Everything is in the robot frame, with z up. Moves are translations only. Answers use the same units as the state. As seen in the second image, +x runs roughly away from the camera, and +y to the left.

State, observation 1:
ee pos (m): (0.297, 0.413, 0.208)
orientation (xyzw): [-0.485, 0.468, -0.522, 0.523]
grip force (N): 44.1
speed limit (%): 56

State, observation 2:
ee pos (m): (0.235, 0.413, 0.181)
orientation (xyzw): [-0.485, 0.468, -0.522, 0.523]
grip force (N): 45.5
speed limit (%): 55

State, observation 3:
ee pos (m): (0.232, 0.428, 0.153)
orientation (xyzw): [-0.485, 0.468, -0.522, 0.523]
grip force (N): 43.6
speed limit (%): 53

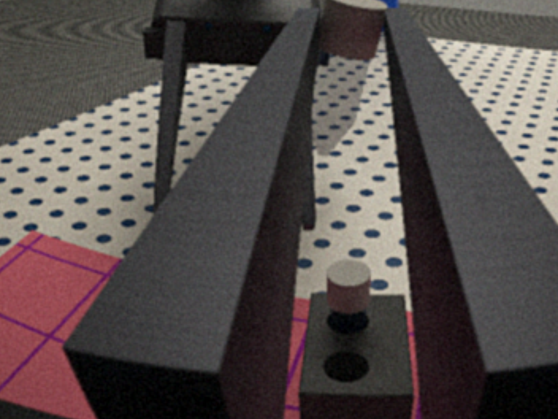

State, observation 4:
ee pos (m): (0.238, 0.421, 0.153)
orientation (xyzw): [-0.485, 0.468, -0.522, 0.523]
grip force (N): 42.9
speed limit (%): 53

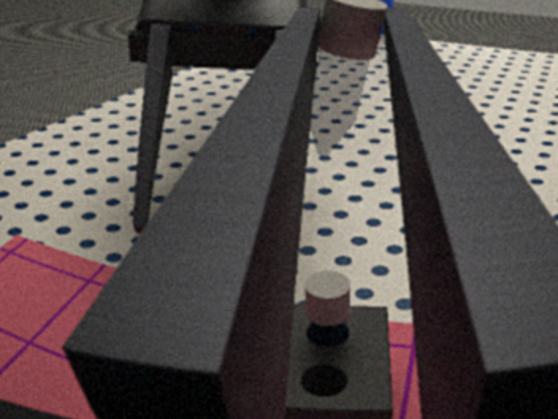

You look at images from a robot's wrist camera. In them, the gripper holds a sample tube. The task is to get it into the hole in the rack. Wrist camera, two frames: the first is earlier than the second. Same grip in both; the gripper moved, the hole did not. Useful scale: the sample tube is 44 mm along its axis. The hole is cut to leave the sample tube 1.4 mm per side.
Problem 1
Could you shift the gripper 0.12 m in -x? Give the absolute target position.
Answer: (0.118, 0.421, 0.153)
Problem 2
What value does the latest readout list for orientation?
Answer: [-0.485, 0.468, -0.522, 0.523]
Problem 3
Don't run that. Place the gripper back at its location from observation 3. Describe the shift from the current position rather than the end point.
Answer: (-0.006, 0.007, 0.000)
